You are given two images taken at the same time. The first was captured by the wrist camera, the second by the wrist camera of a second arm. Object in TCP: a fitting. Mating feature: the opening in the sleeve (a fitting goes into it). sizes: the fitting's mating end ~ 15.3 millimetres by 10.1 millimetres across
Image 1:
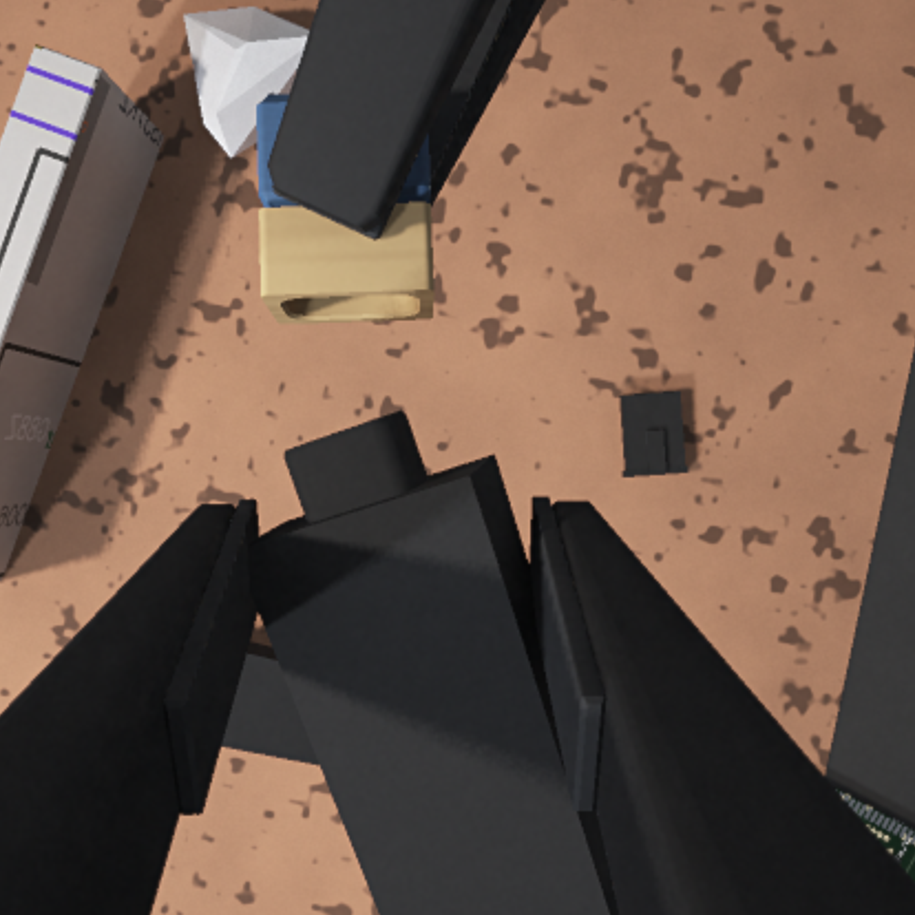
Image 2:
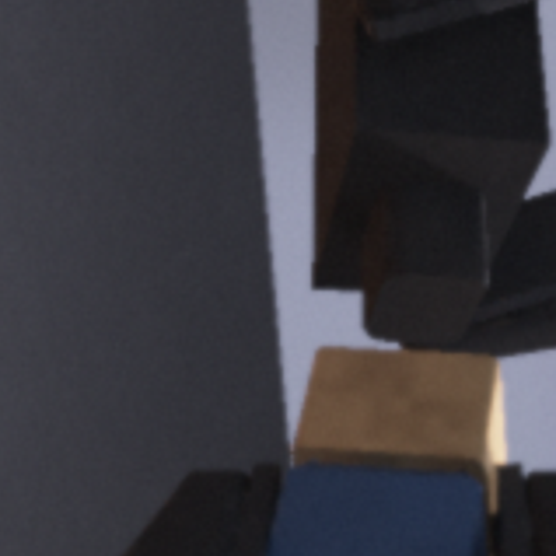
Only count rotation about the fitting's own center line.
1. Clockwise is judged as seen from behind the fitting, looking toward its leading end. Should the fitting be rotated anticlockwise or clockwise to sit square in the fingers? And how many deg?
15 degrees clockwise
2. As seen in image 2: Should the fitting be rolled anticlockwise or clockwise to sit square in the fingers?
Anticlockwise
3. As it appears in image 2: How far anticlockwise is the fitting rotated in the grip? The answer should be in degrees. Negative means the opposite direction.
-15
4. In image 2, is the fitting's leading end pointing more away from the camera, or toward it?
Toward
